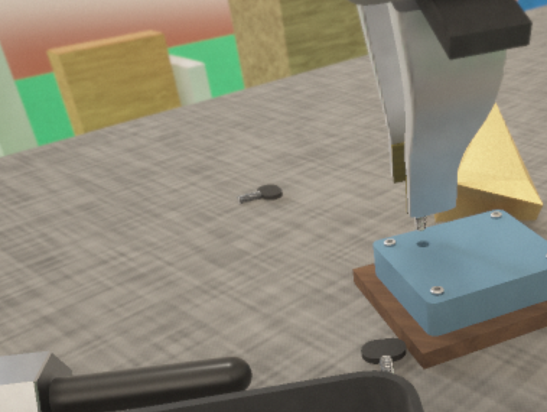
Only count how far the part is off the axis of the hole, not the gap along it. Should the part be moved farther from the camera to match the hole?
No
